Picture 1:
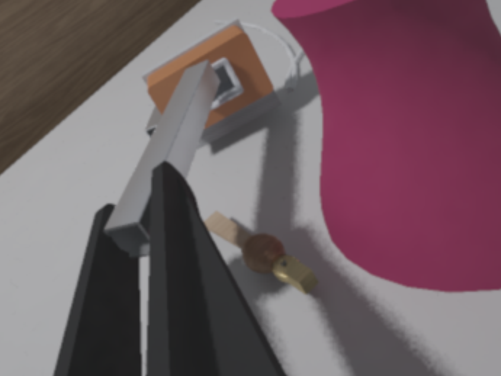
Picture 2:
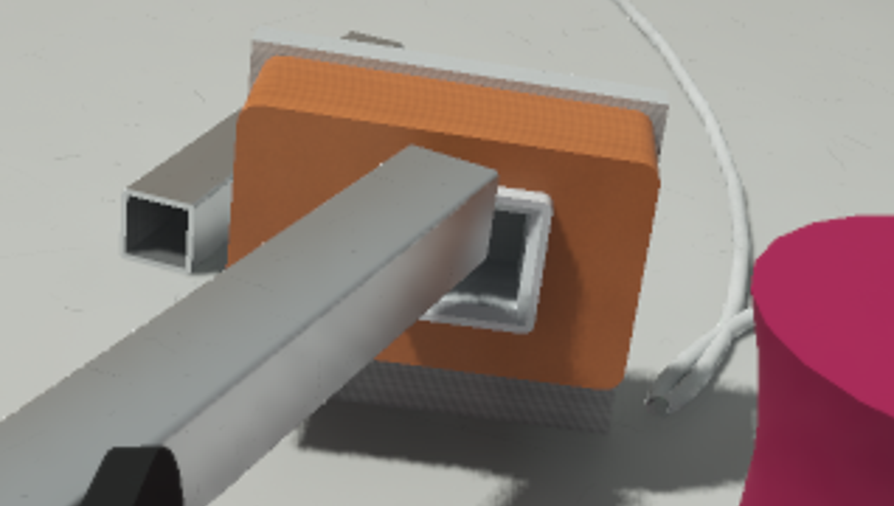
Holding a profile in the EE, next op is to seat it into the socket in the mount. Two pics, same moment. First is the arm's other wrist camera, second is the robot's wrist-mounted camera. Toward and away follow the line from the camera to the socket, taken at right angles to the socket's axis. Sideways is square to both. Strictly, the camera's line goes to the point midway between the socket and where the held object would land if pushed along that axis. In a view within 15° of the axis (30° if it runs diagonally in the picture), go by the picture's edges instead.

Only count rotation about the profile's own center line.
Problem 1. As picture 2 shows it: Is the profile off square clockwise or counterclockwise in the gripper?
clockwise
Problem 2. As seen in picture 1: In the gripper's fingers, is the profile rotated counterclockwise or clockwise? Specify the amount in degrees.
clockwise, 10.7°
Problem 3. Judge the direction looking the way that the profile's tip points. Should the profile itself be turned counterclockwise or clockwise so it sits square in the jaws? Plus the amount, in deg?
counterclockwise, 10.7°
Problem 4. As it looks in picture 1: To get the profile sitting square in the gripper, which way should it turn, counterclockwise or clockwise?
counterclockwise
